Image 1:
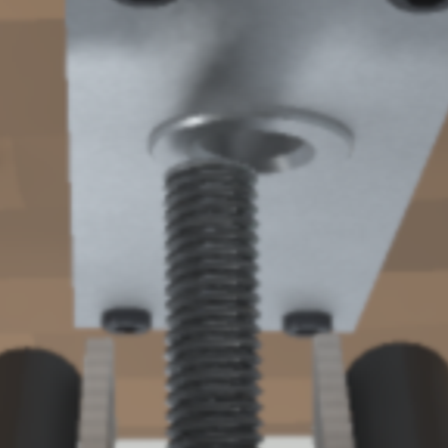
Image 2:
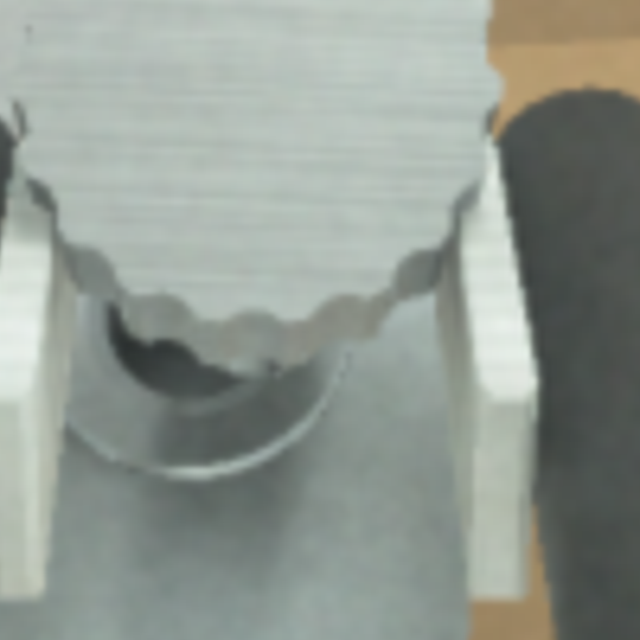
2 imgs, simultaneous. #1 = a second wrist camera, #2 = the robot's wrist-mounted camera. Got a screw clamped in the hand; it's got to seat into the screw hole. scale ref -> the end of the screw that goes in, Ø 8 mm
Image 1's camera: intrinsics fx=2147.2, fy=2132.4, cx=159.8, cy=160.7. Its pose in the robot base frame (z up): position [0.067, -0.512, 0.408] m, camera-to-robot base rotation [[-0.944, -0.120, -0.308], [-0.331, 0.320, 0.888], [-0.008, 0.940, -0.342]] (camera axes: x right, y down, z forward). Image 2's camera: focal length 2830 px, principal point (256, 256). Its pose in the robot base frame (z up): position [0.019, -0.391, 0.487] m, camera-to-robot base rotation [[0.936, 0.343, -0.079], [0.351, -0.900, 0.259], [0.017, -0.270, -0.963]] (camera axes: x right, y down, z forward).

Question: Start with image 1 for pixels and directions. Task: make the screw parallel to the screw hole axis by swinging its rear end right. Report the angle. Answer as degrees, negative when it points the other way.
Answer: -1
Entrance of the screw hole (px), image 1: (250, 153)
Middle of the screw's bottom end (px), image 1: (209, 173)
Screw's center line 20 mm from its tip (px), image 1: (214, 409)
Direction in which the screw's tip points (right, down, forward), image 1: [-0.01, -0.94, 0.35]
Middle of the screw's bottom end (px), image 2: (255, 304)
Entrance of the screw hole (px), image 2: (189, 312)
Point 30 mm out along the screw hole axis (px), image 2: (185, 130)
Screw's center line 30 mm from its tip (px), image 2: (255, 122)
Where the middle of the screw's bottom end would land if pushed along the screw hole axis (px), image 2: (255, 313)
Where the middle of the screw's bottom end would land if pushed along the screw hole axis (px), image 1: (209, 153)
